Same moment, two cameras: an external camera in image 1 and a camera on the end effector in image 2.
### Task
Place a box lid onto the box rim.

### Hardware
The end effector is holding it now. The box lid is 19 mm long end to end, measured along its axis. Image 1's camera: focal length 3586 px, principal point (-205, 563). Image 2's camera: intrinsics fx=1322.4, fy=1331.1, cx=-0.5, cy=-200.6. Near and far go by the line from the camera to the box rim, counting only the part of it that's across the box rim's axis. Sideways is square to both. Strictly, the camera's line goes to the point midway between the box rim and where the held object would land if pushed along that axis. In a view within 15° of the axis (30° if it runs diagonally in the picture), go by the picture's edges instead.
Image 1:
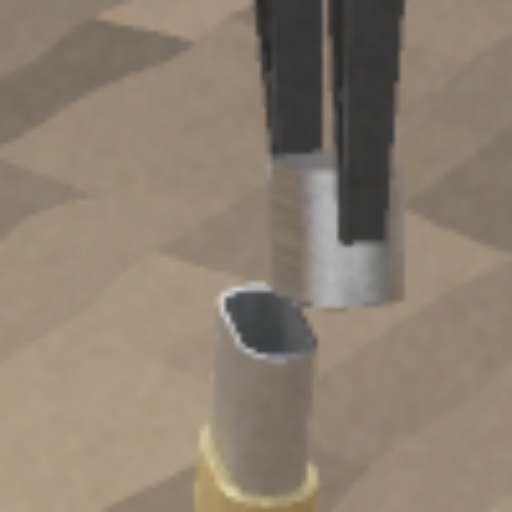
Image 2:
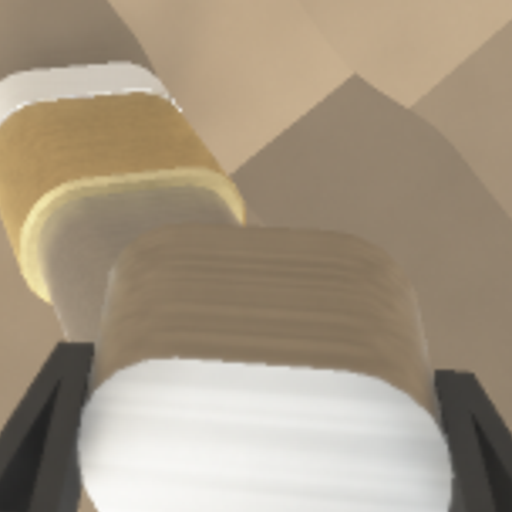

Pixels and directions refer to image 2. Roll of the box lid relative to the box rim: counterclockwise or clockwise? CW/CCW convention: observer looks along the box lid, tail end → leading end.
counterclockwise
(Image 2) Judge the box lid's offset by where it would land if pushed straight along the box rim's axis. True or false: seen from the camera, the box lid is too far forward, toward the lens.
True
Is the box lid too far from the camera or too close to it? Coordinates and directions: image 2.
Too close to the camera, by 7.2 mm.
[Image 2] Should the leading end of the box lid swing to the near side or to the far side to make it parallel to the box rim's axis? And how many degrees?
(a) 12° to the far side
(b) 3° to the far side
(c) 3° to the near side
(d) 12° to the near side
d
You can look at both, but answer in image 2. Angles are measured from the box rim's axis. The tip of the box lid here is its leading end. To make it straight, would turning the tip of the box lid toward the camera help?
Yes
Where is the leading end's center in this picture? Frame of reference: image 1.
(336, 295)
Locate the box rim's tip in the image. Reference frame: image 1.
(267, 321)
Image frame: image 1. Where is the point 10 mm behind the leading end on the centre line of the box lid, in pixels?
(335, 226)
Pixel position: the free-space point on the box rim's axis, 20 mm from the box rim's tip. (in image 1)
(275, 201)
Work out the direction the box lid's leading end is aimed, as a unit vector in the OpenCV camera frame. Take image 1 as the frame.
[0.05, 0.97, 0.22]
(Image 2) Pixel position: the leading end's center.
(259, 311)
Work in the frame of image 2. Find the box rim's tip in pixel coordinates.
(211, 378)
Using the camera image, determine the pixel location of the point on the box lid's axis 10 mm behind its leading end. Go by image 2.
(259, 383)
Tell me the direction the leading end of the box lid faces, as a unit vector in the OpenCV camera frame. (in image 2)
[0.19, -0.19, 0.96]
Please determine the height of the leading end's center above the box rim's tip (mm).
4.8
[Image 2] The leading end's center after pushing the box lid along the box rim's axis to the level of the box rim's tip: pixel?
(239, 279)
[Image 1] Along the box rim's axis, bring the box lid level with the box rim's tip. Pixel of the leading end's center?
(334, 323)
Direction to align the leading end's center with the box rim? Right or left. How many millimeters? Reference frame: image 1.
9.7 mm left
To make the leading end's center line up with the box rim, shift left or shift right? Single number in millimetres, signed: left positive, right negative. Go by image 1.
9.7
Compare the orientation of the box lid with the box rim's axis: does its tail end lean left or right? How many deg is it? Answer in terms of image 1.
5° left
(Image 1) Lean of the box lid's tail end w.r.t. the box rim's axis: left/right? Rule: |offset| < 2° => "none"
left
